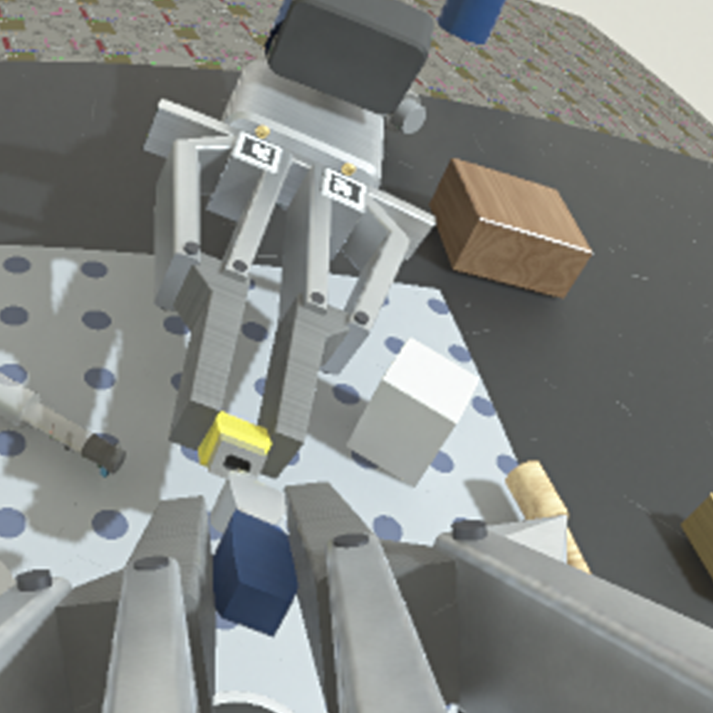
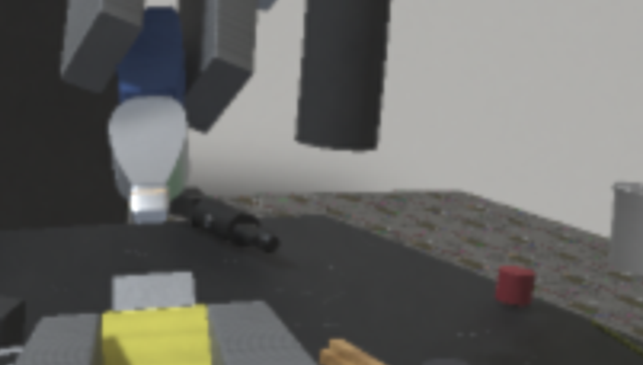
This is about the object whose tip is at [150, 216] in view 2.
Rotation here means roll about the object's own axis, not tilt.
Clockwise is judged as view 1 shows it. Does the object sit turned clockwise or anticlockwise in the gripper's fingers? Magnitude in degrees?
clockwise, 31°
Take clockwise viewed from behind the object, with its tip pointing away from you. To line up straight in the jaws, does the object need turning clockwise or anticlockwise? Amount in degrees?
anticlockwise, 31°
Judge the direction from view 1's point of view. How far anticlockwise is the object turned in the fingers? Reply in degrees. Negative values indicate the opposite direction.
-31
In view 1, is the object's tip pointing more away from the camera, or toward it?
away
